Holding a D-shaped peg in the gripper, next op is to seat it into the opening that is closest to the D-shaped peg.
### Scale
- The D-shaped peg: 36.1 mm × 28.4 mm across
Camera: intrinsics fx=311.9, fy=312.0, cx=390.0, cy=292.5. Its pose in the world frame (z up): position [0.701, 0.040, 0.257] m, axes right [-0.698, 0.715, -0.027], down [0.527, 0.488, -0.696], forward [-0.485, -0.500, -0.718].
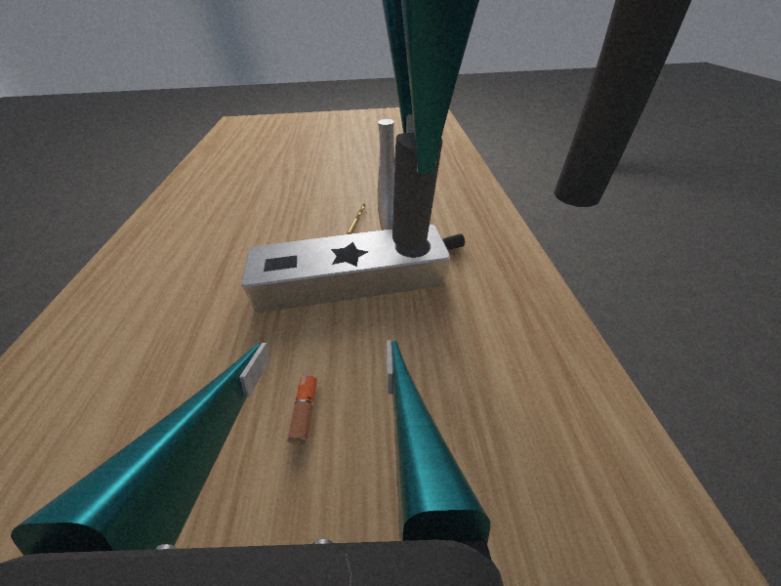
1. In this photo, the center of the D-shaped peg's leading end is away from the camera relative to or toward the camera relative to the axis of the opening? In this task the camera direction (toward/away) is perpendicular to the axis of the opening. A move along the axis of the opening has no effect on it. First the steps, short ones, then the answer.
Leading end at (409, 238), opening at (412, 246)
Gap along the axis ≈ 12.6 mm
Pushed straight in, it lands at (409, 247)
Its miss has a component of 1.8 px toward the camera
Scale that way ≈ 0.58 px/mm
Offset = 1.8 / 0.58 = 3.1 mm
So: Toward
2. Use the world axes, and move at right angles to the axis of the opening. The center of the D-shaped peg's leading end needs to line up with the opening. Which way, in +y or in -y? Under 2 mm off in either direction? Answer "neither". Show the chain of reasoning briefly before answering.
Move right ≈ 3.6 mm, along [-0.65, 0.76, 0.00]
Move away from the camera ≈ 3.2 mm, along [-0.76, -0.65, 0.00]
y: 3.6 × 0.76 + 3.2 × -0.65 = 0.7 mm
So: neither
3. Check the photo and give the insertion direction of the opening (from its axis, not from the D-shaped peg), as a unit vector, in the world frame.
[0.00, 0.00, -1.00]
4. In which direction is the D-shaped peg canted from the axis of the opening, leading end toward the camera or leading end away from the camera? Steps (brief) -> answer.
If it were straight, the D-shaped peg would be seen about 54° from end-on
It's seen about 47° from end-on
Its back end leans 54 - 47 = 7° toward the camera, so its leading end points away from the camera
So: Away
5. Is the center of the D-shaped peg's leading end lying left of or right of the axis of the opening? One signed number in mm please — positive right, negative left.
-3.6
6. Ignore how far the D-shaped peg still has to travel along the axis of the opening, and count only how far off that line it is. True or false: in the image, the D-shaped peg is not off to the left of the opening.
False
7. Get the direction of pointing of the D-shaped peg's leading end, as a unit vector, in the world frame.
[-0.06, -0.13, -0.99]
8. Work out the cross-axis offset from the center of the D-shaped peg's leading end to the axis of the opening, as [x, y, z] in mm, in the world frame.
[-4.7, 0.6, 0.0]
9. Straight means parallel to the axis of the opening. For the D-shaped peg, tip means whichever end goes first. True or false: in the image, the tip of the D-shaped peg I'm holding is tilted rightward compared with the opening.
False
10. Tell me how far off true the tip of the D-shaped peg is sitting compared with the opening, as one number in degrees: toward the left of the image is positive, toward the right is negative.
3°
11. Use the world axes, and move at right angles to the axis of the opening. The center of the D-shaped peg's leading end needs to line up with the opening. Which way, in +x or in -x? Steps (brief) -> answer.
Move right ≈ 3.6 mm, along [-0.65, 0.76, 0.00]
Move away from the camera ≈ 3.2 mm, along [-0.76, -0.65, 0.00]
x: 3.6 × -0.65 + 3.2 × -0.76 = -4.8 mm
So: -x
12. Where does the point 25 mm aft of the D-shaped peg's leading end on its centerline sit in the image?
(411, 219)
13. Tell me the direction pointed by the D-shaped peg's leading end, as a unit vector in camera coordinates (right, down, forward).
[-0.02, 0.59, 0.80]
